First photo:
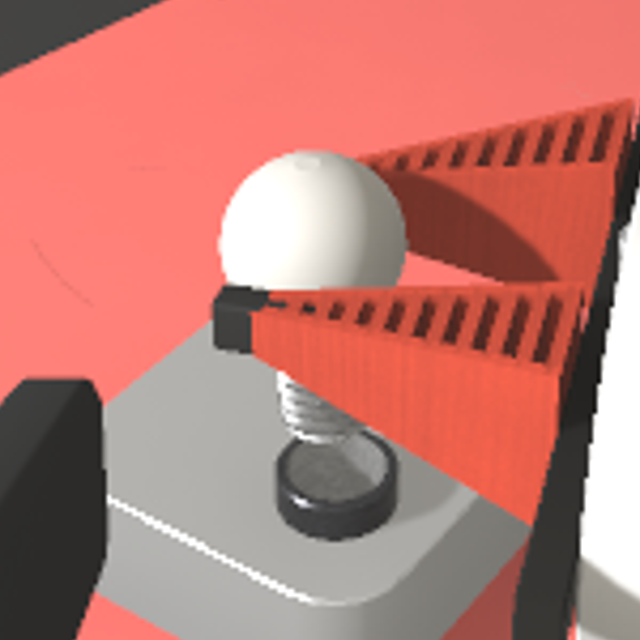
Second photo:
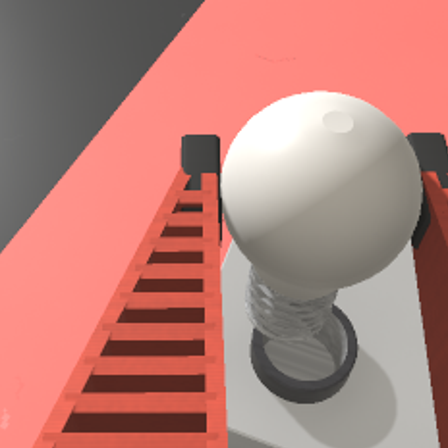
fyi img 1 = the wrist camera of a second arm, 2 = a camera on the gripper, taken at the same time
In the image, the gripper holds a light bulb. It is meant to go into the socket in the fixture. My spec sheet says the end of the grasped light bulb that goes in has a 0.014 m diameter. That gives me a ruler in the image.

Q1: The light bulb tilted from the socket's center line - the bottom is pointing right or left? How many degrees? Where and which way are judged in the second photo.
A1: 1.3° left

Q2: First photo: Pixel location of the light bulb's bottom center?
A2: (328, 416)

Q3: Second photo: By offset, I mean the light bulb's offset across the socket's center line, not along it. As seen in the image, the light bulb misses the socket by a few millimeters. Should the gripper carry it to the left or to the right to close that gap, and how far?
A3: To the right, 4.6 mm

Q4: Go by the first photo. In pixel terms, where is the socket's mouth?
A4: (336, 465)

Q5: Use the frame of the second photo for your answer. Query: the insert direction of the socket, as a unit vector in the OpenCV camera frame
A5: [0.01, 0.59, 0.81]

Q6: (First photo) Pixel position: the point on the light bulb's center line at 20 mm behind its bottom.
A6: (318, 303)

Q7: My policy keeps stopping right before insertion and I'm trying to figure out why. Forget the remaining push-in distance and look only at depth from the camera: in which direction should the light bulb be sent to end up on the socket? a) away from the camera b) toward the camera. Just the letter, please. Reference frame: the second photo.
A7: a

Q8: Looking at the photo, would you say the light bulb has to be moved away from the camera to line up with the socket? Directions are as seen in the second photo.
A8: Yes

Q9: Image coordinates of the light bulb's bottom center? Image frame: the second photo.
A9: (285, 306)

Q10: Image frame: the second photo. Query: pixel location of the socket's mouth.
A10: (305, 339)

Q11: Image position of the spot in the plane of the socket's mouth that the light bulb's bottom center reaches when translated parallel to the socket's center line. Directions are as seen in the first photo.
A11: (329, 487)

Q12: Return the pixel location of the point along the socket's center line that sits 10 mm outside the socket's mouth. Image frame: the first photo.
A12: (336, 415)

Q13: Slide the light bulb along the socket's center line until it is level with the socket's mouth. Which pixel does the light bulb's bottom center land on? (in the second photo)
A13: (277, 340)

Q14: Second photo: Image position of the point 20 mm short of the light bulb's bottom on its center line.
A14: (305, 235)

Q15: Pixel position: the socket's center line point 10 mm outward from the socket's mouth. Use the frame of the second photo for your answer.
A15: (312, 315)

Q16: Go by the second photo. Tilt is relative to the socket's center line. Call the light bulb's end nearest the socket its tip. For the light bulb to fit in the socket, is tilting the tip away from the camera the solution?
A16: Yes

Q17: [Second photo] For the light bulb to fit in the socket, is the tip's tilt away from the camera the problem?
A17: No

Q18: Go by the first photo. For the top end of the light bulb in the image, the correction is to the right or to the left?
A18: right

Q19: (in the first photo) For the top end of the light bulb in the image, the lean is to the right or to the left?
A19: left
